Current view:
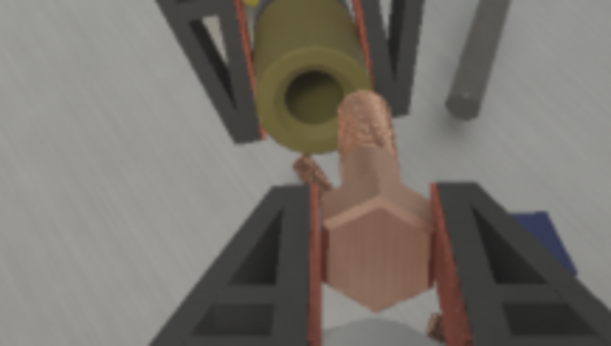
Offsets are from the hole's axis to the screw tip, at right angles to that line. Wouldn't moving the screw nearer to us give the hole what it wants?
Yes
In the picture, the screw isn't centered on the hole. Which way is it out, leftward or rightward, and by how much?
Rightward, 6.8 mm
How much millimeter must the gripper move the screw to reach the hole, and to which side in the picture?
6.8 mm to the left
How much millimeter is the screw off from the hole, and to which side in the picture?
6.8 mm to the right
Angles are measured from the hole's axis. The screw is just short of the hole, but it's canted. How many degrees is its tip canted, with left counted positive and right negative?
-4°
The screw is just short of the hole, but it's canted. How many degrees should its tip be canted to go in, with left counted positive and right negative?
+4°
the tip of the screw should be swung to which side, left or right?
left
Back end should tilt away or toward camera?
away
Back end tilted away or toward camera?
toward
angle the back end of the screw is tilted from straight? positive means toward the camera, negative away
+5°
